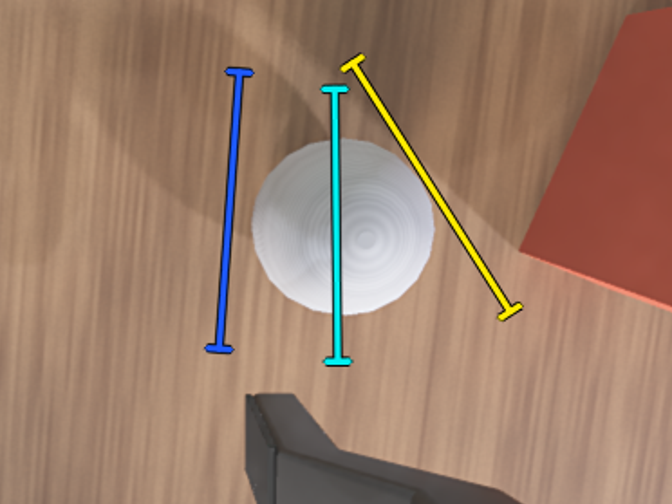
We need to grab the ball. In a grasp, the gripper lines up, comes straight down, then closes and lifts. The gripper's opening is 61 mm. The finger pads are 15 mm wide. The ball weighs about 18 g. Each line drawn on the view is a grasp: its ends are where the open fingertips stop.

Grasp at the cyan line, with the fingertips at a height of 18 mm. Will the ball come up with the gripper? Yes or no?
Yes
